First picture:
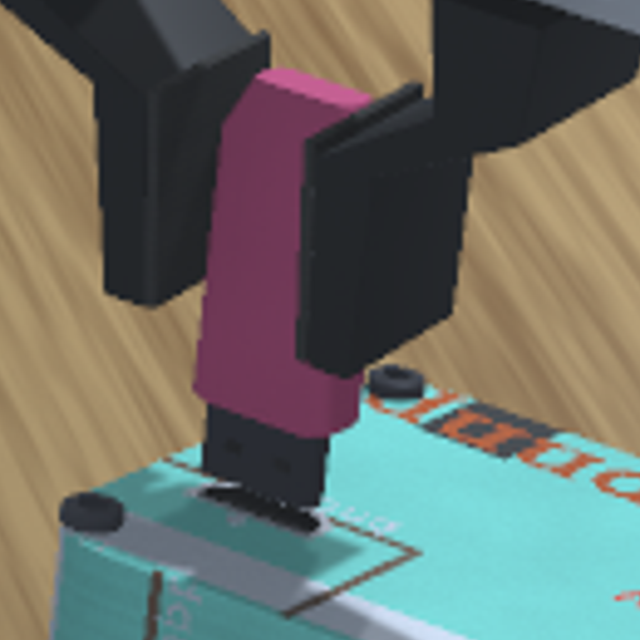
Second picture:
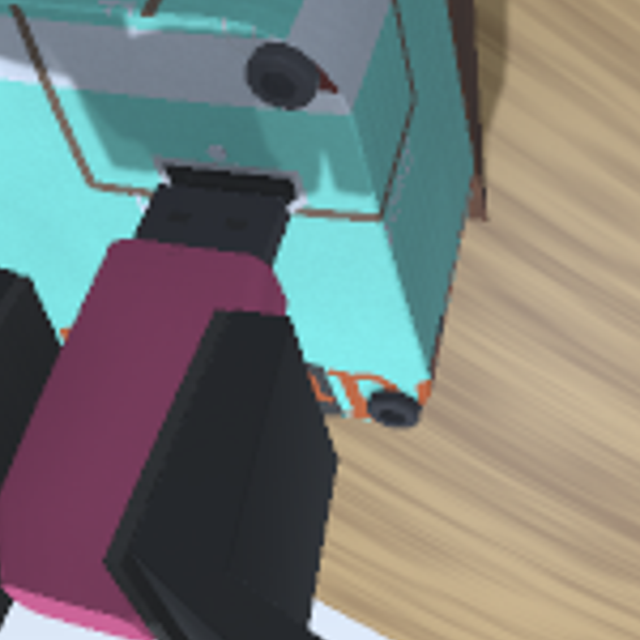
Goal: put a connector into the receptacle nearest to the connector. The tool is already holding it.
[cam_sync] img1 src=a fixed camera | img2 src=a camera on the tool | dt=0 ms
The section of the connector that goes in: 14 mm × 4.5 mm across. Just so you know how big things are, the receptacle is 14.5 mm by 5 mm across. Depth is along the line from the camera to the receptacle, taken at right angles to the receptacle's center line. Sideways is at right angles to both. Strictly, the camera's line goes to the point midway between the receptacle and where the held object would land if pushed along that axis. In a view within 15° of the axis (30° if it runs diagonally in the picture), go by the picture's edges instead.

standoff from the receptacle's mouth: 2 mm
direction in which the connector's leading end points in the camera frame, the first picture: [-0.18, 0.93, 0.33]
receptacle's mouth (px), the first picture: [264, 507]
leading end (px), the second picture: [226, 204]
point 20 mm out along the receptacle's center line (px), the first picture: [285, 334]
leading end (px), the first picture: [265, 487]
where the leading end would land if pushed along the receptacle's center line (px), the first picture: [263, 507]
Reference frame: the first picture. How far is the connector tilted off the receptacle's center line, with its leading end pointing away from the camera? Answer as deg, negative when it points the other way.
0.0
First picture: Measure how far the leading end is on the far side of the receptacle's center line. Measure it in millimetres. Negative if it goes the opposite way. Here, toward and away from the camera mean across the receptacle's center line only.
0
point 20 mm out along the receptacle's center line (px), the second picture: [168, 344]
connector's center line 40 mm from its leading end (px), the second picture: [94, 558]
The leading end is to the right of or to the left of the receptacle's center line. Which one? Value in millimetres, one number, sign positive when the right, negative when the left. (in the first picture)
0
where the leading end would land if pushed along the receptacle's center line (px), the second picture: [233, 187]
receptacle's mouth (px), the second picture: [231, 187]
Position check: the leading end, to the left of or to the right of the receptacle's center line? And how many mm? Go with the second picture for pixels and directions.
0 mm
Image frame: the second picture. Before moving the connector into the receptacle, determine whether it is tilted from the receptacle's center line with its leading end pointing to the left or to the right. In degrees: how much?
0.0 degrees
